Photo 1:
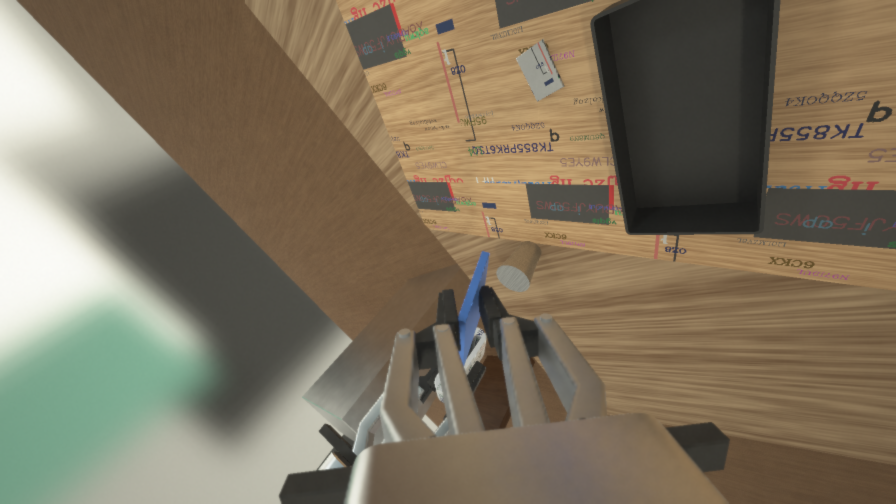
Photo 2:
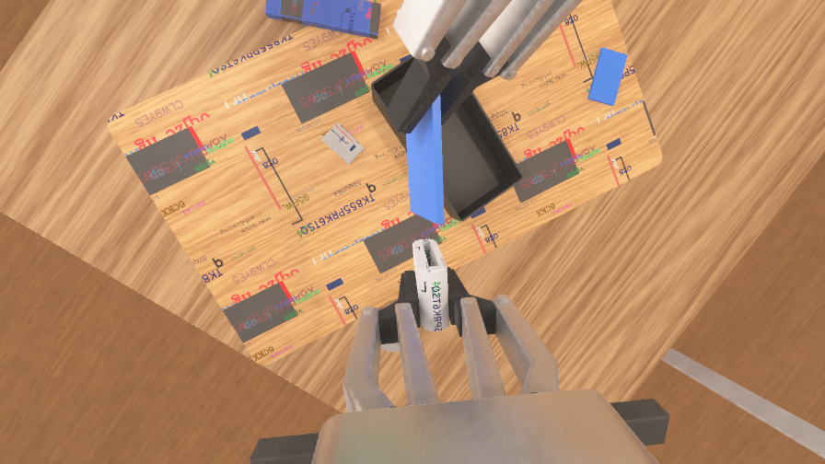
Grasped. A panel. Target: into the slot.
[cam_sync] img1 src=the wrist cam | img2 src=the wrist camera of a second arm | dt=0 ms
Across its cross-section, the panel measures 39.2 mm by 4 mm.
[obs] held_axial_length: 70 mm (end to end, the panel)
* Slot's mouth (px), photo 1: (462, 359)
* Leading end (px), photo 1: (469, 339)
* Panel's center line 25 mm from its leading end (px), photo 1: (470, 323)
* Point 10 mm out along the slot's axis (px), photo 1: (462, 354)
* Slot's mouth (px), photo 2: (429, 252)
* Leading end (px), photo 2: (425, 216)
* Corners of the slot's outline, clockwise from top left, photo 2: (422, 241), (429, 240), (438, 265), (428, 266)
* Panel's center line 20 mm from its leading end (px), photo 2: (423, 178)
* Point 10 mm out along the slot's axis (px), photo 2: (428, 233)
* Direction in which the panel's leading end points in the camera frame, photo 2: [0.05, 0.97, 0.22]
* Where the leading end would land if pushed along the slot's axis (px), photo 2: (427, 247)
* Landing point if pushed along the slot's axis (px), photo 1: (468, 349)
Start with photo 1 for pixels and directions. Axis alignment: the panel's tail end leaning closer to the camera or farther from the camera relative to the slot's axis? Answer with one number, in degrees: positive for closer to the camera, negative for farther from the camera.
-0.1
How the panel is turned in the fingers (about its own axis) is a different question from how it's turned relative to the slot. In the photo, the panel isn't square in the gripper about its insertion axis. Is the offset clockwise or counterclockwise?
Clockwise
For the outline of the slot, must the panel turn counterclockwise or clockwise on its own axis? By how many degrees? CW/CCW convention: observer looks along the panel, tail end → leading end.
16.2° clockwise
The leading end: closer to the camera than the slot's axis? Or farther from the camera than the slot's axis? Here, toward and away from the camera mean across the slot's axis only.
Farther
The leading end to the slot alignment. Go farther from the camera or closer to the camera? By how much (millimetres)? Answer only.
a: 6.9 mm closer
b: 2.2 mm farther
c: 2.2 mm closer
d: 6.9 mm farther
a
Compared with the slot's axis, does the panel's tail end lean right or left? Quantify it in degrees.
0.9° right
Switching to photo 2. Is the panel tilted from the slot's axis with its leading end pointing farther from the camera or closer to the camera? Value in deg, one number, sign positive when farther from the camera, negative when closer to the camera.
-0.6
